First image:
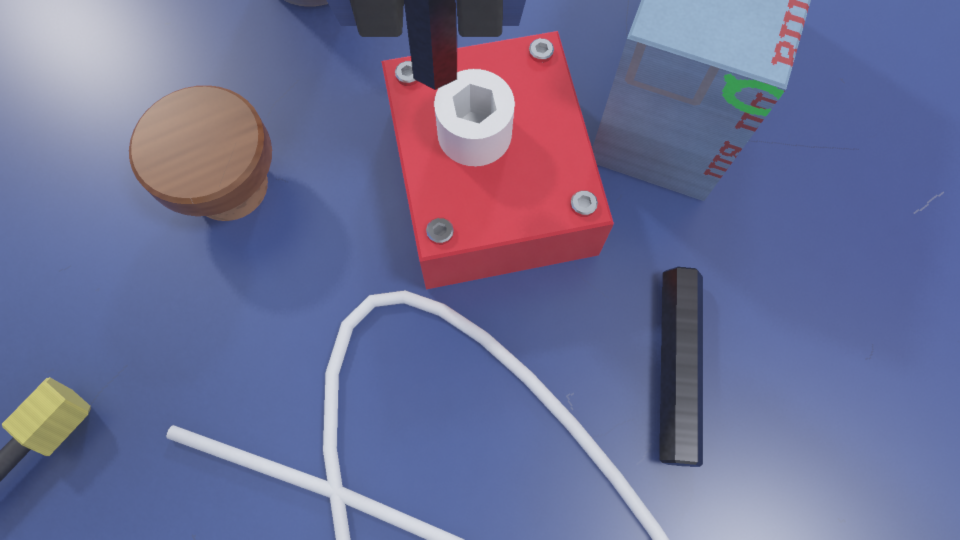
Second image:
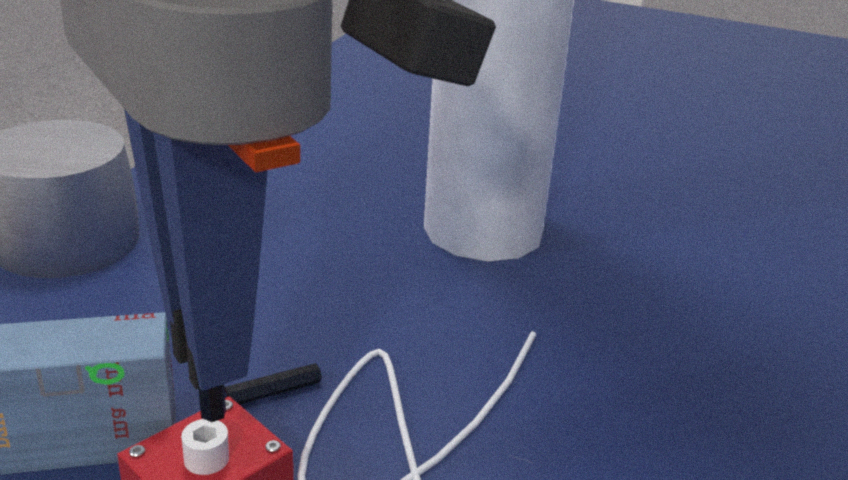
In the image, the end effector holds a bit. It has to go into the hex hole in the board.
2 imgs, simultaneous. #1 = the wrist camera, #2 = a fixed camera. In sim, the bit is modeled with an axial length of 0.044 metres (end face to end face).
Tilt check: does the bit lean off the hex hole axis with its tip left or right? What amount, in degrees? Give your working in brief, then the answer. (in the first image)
Tip at (435, 70)
10 mm back along its center line: (433, 37)
If it were straight, that would be at (432, 37)
The difference has a component of 0.8 px right
At about 5.65 px/mm, that's 0.8 / 5.65 = 0.1 mm
Its rear end leans asin(0.1 / 10) = 1° that way, so its tip points left
Answer: 1 degree left
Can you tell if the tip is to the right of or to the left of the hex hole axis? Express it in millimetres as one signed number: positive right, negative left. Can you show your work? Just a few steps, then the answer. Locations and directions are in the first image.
Tip at (435, 70), hex hole at (474, 103)
Gap along the axis ≈ 14.2 mm
Pushed straight in, it lands at (439, 109)
Its miss has a component of 35.3 px left
Scale that way ≈ 4.78 px/mm
Offset = 35.3 / 4.78 = 7.4 mm
Answer: -7.4
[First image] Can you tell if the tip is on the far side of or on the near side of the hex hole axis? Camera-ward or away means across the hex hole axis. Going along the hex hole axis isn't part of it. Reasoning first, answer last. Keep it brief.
The first image: tip at (435, 70), hex hole at (474, 103)
The second image: tip at (213, 415), hex hole at (204, 434)
Let g be the gap along the axis, d the offset away from the first image's camera, and s the offset to the right in the first image
s ≈ -7.4 mm
In the first image it looks 6.2 mm out along the axis: 0.52 g + 0.85 d + 0.04 s = 6.2
In the second image it looks 6.3 mm out along the axis: 0.75 g - 0.25 d + 0.62 s = 6.3
Solving: g = 14.2 mm, d = -1.0 mm
Answer: Near side
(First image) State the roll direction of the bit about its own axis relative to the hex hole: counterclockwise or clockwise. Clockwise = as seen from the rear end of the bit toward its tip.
Clockwise
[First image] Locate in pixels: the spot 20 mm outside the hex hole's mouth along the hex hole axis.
(474, 45)
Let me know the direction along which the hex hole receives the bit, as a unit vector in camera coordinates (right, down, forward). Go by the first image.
[-0.01, 0.33, 0.94]
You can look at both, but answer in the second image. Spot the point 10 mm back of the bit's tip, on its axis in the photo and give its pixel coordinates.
(211, 393)
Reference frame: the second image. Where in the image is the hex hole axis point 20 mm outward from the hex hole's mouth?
(201, 392)
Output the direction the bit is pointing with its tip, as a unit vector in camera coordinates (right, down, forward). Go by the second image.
[-0.05, 0.87, 0.49]
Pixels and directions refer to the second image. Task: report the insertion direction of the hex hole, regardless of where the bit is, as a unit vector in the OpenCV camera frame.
[-0.06, 0.86, 0.50]
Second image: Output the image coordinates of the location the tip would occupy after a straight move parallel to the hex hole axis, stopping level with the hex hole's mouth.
(215, 444)
